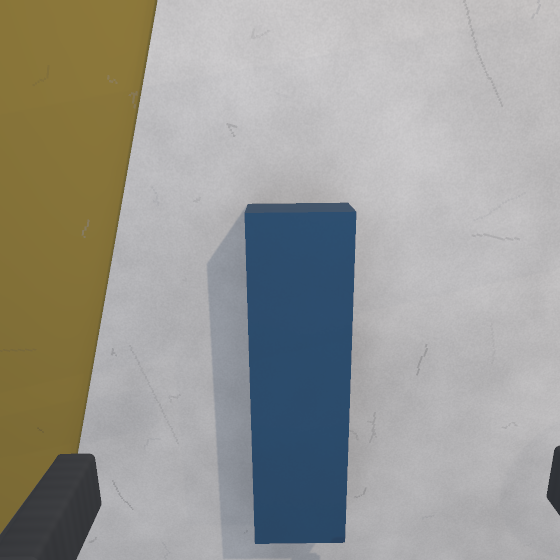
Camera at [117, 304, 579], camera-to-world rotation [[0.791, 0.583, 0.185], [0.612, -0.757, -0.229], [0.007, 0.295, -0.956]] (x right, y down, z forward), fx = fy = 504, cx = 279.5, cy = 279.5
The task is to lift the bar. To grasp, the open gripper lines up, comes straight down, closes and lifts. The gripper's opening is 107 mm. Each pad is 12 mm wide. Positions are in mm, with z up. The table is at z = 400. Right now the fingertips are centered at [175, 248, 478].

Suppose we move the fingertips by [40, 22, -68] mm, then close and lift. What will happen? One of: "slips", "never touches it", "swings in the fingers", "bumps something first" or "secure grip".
bumps something first
